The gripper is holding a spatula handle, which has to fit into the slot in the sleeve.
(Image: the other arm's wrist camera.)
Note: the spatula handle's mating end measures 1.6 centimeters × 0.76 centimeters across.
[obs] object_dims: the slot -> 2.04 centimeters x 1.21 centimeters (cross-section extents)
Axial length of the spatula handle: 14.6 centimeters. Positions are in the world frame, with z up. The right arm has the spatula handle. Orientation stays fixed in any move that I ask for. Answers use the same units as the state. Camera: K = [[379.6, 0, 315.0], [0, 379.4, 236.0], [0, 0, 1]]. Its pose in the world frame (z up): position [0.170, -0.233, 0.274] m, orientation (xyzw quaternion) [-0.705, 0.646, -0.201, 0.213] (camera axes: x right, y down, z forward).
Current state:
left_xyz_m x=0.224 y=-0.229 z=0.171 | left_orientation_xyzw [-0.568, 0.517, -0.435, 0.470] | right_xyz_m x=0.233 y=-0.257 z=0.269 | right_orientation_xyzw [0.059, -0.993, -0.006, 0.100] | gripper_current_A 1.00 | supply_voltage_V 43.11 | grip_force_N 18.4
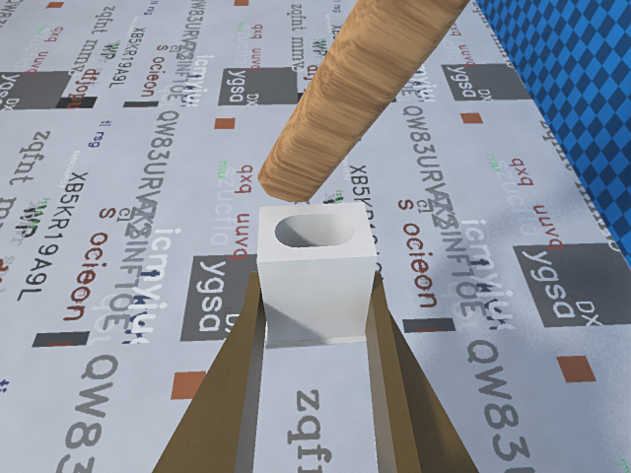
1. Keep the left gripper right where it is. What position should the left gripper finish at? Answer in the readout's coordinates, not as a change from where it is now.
x=0.224 y=-0.229 z=0.171

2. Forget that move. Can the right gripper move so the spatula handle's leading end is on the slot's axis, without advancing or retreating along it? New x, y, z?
x=0.222 y=-0.267 z=0.272
